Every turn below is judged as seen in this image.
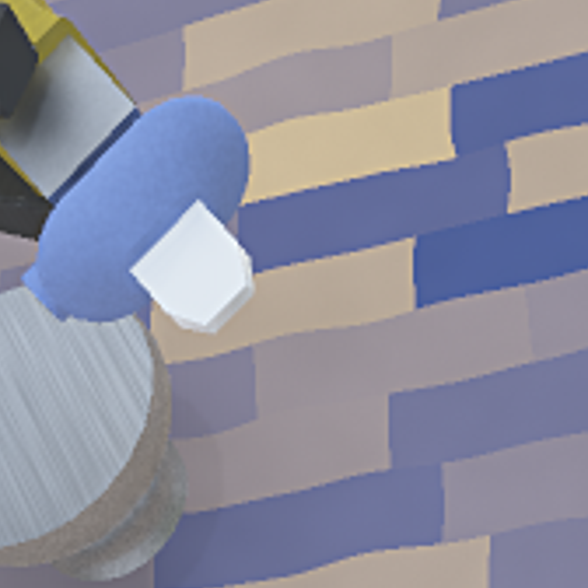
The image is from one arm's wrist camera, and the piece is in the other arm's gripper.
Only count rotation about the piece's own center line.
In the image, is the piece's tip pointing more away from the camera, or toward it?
toward
